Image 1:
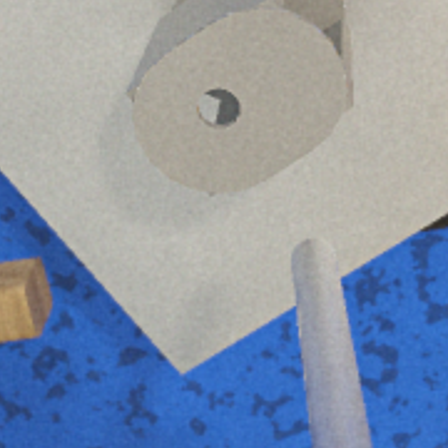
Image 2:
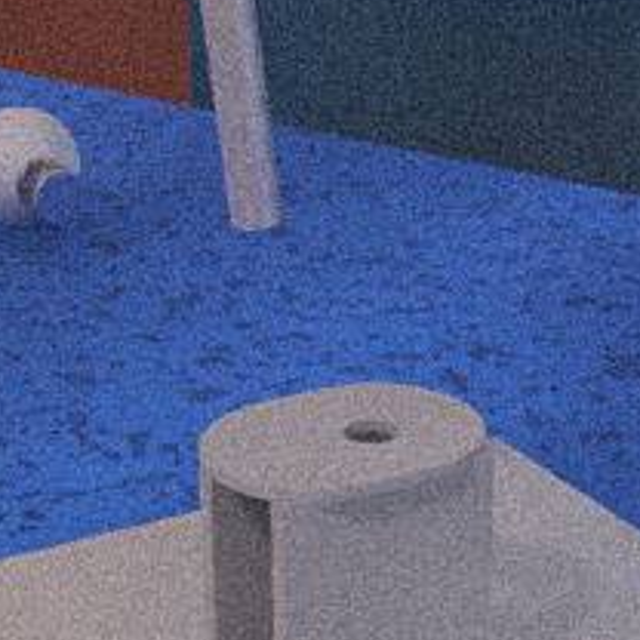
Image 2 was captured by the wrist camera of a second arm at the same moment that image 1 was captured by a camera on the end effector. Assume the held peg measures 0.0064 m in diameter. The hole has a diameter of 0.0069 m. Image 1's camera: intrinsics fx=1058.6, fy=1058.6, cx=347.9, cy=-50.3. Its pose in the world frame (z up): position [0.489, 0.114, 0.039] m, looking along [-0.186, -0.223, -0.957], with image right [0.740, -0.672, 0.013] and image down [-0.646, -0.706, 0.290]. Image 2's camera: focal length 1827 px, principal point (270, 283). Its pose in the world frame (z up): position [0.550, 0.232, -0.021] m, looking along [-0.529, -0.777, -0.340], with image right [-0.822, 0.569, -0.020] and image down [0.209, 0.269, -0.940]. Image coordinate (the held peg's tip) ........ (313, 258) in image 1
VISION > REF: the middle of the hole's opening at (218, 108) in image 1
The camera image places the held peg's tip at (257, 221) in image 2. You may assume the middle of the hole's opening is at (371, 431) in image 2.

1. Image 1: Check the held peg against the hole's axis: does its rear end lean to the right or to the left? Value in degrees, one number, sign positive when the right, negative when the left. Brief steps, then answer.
Leading end at (313, 258)
30 mm back along its center line: (335, 403)
If it were straight, that would be at (308, 407)
The difference has a component of 26.3 px to the right
At about 8.75 px/mm, that's 26.3 / 8.75 = 3.0 mm
Its rear end leans asin(3.0 / 30) = 6° that way, so its leading end points to the left
Answer: +6
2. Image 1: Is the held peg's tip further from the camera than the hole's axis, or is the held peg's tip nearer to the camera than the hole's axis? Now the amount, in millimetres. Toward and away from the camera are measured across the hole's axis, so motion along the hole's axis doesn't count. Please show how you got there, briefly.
Image 1: leading end at (313, 258), hole at (218, 108)
Image 2: leading end at (257, 221), hole at (371, 431)
Let g be the gap along the axis, d the offset away from image 1's camera, and s the offset to the right in image 1
s ≈ 16.8 mm
In image 1 it looks 17.4 mm out along the axis: 0.44 g + 0.89 d - 0.1 s = 17.4
In image 2 it looks 26.0 mm out along the axis: 0.91 g + 0.41 d + 0.09 s = 26.0
Solving: g = 22.2 mm, d = 10.5 mm
Answer: Further, 10.5 mm
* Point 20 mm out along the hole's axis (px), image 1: (203, 170)
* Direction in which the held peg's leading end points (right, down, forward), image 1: [-0.12, -0.27, 0.95]
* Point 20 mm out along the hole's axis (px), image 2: (371, 275)
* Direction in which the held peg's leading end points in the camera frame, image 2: [0.12, 0.93, 0.34]
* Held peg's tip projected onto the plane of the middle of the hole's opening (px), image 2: (261, 386)
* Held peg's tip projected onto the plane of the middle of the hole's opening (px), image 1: (315, 179)
